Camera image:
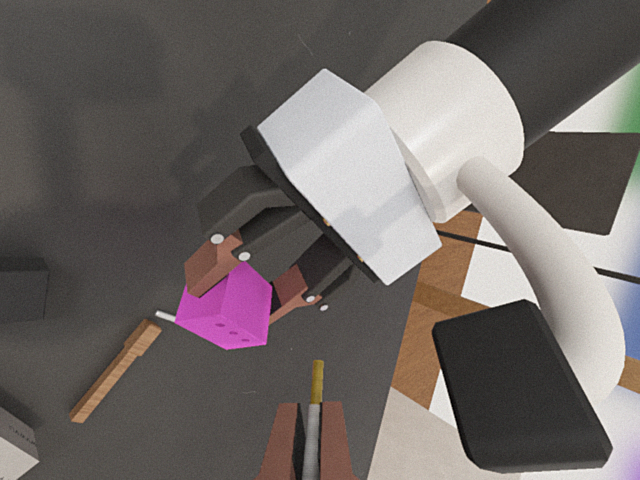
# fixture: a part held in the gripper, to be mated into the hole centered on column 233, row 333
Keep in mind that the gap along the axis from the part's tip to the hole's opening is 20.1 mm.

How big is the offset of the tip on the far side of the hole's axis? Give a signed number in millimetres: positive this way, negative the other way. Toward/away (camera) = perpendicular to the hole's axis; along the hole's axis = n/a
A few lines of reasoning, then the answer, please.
Tip at (318, 361), hole at (233, 333)
Gap along the axis ≈ 20.1 mm
Pushed straight in, it lands at (318, 308)
Its miss has a component of 30.6 px closer to the camera
Scale that way ≈ 0.91 px/mm
Offset = 30.6 / 0.91 = 33.6 mm
So: -33.6
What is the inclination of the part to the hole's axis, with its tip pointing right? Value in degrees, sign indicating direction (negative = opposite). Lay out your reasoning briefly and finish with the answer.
Tip at (318, 361)
30 mm back along its center line: (312, 466)
If it were straight, that would be at (316, 467)
The difference has a component of 4.5 px left
At about 3.37 px/mm, that's 4.5 / 3.37 = 1.3 mm
Its rear end leans asin(1.3 / 30) = 2° that way, so its tip points right
So: 2
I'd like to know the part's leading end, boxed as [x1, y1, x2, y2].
[312, 359, 323, 362]
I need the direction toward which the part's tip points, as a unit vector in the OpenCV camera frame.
[0.05, -0.79, 0.62]
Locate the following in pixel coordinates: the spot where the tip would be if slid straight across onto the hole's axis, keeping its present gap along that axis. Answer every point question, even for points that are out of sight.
(224, 379)
